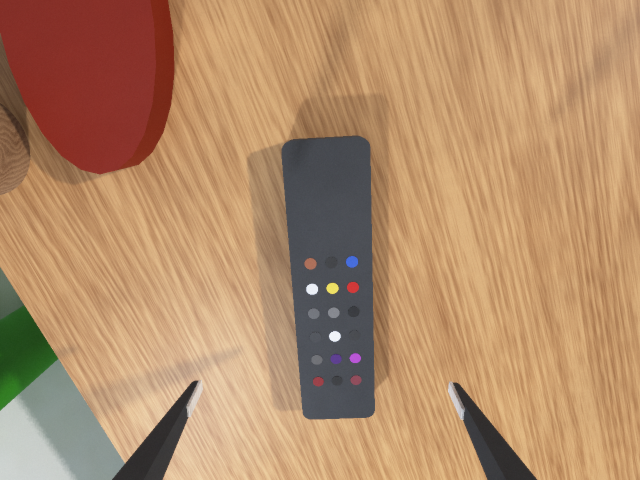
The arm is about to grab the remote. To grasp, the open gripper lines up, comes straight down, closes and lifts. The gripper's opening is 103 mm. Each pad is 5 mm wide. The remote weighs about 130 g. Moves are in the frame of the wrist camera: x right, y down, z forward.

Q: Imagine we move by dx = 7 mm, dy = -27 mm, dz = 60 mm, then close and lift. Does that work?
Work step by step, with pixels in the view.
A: Open fingertips: (246, 298) and (426, 299)
Their height above the table: 27 mm
Way in: clear.
Between the pads: nothing. They close 8 mm short of it.
Answer: No

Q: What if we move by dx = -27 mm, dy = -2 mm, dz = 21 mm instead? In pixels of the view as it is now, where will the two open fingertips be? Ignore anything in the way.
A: (158, 364) and (375, 365)

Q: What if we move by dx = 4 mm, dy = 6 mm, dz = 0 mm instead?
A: (213, 399) and (459, 401)
